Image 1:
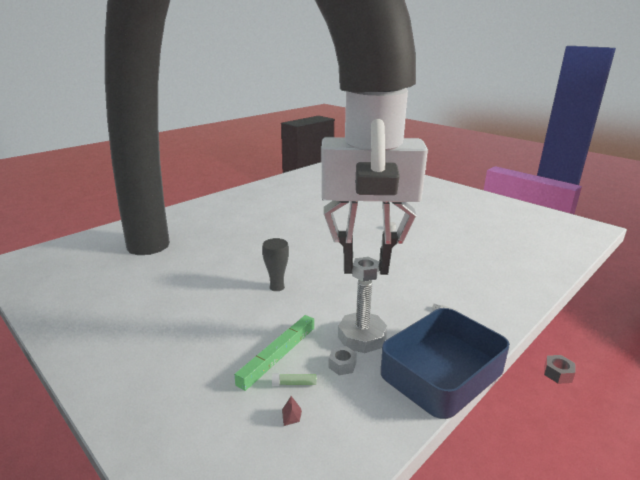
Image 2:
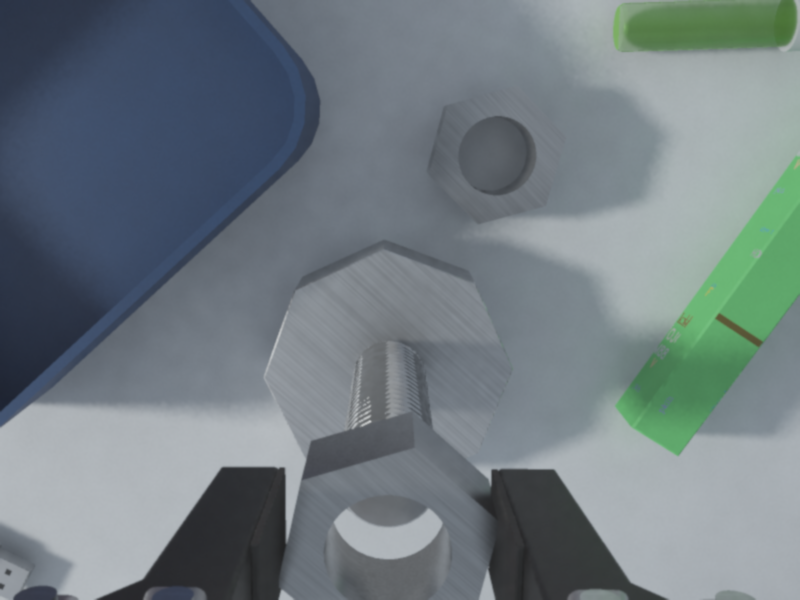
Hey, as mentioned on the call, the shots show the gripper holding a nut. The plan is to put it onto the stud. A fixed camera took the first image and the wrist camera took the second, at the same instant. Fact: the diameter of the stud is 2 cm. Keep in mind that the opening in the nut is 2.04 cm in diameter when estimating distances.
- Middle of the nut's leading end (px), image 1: (365, 274)
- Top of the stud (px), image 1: (365, 281)
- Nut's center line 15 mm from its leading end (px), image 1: (366, 264)
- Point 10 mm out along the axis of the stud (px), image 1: (365, 274)
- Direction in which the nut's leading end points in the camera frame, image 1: [-0.01, 0.90, 0.43]
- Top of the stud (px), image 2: (388, 482)
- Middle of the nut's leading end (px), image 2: (388, 506)
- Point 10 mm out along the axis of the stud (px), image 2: (388, 505)
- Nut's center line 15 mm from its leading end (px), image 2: (388, 548)
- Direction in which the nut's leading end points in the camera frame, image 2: [-0.01, -0.22, 0.98]
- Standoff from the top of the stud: 10.4 mm
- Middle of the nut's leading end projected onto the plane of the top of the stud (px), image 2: (388, 482)
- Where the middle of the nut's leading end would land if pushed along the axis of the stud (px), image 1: (365, 281)
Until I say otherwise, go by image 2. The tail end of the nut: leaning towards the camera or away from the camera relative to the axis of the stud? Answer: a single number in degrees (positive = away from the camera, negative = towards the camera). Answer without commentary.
0
